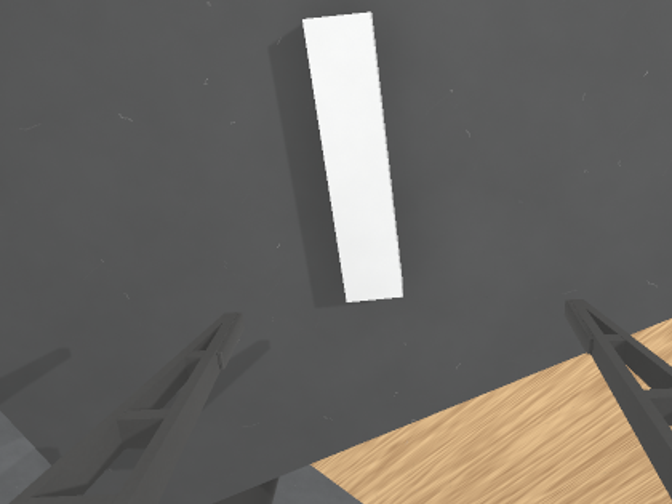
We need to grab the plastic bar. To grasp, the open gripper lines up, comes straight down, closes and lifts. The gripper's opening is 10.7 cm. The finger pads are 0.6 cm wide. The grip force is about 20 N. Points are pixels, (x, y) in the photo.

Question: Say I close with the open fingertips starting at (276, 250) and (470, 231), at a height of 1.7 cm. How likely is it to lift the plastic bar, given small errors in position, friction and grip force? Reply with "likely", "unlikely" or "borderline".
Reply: borderline
